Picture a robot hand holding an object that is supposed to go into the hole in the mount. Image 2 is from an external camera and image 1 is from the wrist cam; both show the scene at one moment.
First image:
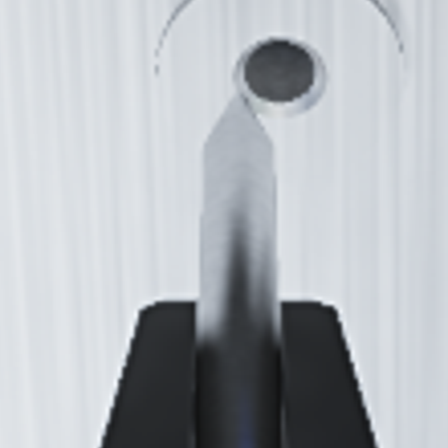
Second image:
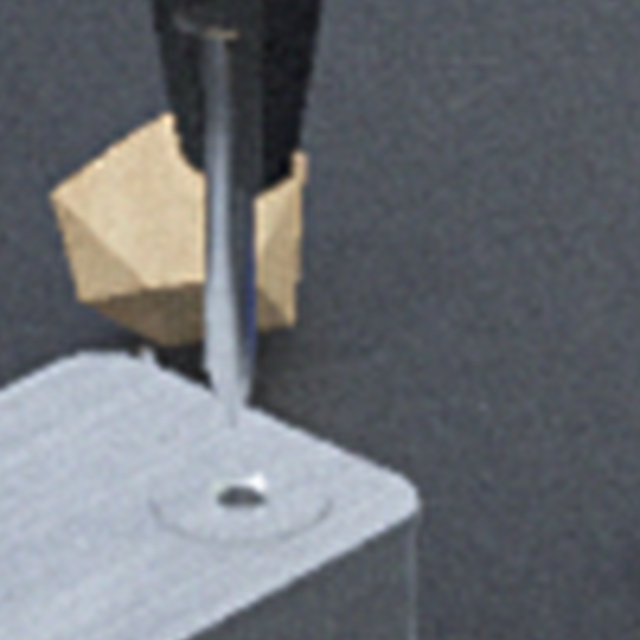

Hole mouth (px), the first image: (280, 77)
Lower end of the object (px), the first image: (238, 96)
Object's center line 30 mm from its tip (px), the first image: (238, 343)
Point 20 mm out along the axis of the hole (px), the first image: (284, 227)
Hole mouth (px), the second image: (241, 492)
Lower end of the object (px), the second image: (232, 427)
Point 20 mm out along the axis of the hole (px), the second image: (239, 326)
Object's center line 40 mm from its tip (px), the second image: (228, 89)
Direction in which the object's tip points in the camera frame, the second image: [0.03, 0.87, 0.50]
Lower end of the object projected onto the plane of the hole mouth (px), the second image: (233, 475)
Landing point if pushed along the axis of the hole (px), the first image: (238, 55)
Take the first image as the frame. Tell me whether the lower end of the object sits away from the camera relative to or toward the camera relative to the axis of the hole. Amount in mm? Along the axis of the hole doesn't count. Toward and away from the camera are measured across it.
Toward, 2 mm
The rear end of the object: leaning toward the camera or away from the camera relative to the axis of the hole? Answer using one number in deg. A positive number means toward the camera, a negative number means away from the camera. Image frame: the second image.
0
